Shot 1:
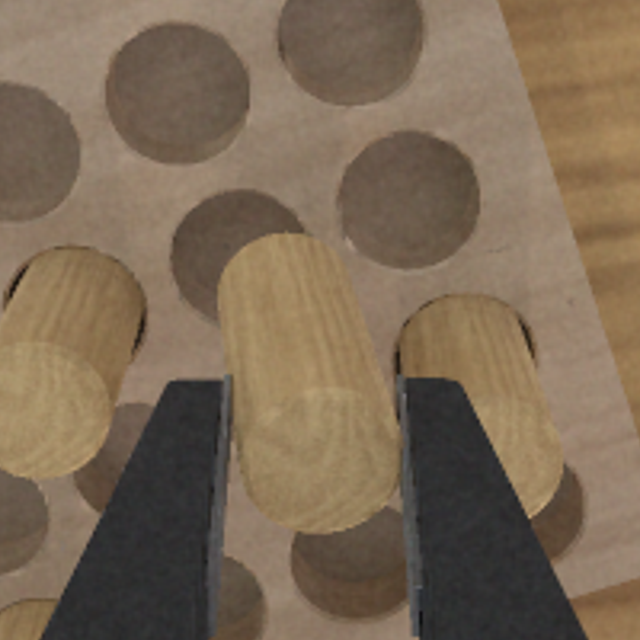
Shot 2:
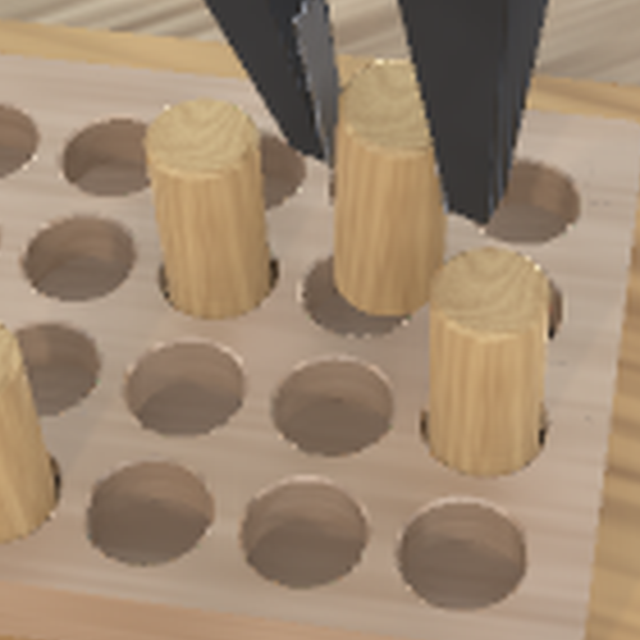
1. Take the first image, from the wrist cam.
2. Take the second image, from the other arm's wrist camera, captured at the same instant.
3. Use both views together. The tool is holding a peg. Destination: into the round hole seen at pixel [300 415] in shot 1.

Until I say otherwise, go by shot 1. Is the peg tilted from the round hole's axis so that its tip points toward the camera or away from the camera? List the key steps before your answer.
If it were straight, the peg would be seen about 20° from end-on
It's seen about 25° from end-on
Its back end leans 25 - 20 = 5° away from the camera, so its tip points toward the camera
Final answer: toward

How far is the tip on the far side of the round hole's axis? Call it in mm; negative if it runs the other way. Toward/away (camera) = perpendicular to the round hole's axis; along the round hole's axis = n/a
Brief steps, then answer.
Shot 1: tip at (284, 292), round hole at (300, 415)
Shot 2: tip at (387, 272), round hole at (333, 404)
Let g be the gap along the axis, d the offset away from shot 1's camera, and s the offset to the right in shot 1
s ≈ -2.6 mm
In shot 1 it looks -15.3 mm out along the axis: 0.41 g + 0.91 d + 0.01 s = -15.3
In shot 2 it looks 20.0 mm out along the axis: 0.6 g - 0.66 d - 0.46 s = 20.0
Solving: g = 8.6 mm, d = -20.7 mm
Final answer: -20.7

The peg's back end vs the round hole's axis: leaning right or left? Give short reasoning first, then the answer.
Tip at (284, 292)
30 mm back along its center line: (310, 407)
If it were straight, that would be at (279, 386)
The difference has a component of 32.4 px right
At about 9.23 px/mm, that's 32.4 / 9.23 = 3.5 mm
Its back end leans asin(3.5 / 30) = 7° that way, so its tip points left
Final answer: right
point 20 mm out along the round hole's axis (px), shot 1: (298, 482)
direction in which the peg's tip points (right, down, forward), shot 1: [-0.11, -0.36, 0.93]
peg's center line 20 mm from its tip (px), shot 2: (392, 198)
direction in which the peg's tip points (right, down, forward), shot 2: [-0.03, 0.51, 0.86]
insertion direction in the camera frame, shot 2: [0.02, 0.62, 0.79]
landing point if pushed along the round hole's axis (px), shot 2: (388, 309)
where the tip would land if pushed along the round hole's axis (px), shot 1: (285, 269)
